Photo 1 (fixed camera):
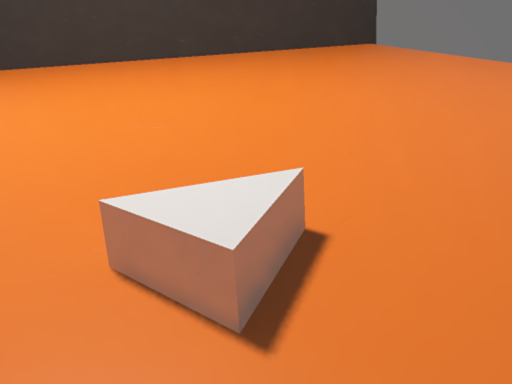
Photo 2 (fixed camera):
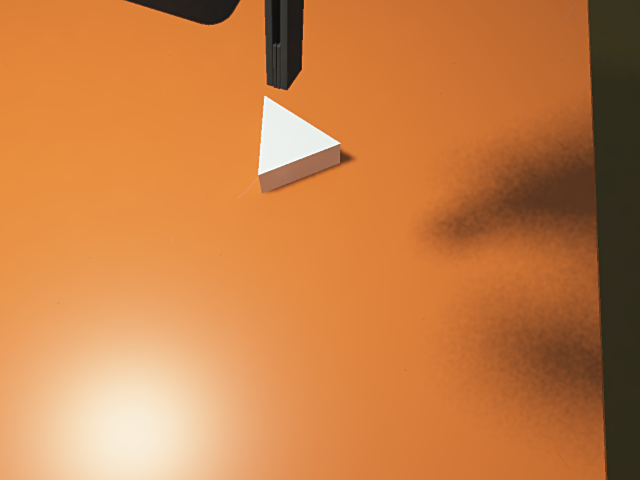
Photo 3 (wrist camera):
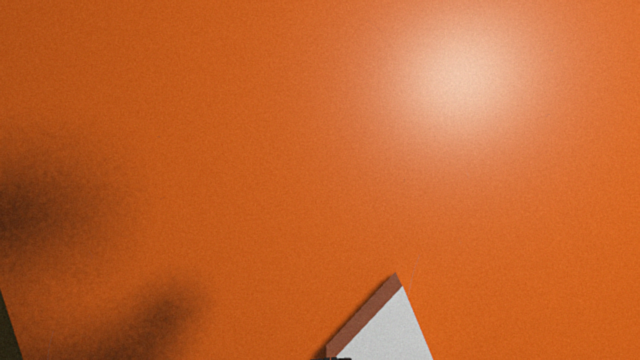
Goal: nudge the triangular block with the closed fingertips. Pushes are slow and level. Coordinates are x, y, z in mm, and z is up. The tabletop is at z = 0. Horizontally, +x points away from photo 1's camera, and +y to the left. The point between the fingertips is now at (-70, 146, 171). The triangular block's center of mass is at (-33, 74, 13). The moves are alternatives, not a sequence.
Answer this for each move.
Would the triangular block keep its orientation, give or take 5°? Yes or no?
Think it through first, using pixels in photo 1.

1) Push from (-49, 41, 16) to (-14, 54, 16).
Center of mass: (216, 235)
Path: (317, 240) to (271, 204)
Looking along the push, its line passes 25 mm right of the center of mass.
Pushing on the right turns it counterclockwise.
Answer: No

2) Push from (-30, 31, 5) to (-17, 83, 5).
Center of mass: (216, 235)
Path: (339, 246) to (196, 238)
Looking along the push, its line passes 13 mm right of the center of mass.
Pushing on the right turns it counterclockwise.
Answer: No

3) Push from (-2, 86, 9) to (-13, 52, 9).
Center of mass: (216, 235)
Path: (191, 215) to (278, 221)
Looking along the push, its line passes 25 mm left of the center of mass.
Pushing on the left turns it clockwise.
Answer: No

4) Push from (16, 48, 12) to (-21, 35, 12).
Center of mass: (216, 235)
Path: (284, 189) to (324, 218)
Looking along the push, its line passes 40 mm left of the center of mass.
Pushing on the left turns it clockwise.
Answer: No

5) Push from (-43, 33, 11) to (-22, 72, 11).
Center of mass: (216, 235)
Path: (340, 247) to (222, 229)
Looking along the push, its line passes 10 mm right of the center of mass.
Pushing on the right turns it counterclockwise.
Answer: No

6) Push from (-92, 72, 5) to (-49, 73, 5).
Center of mass: (216, 235)
Path: (208, 362) to (217, 279)
The line of the push goes through the center of mass.
The fingertip meets that side 45° from head-on, so it slides along it, and the force ends up right of the center of mass.
That turns it counterclockwise.
Answer: No
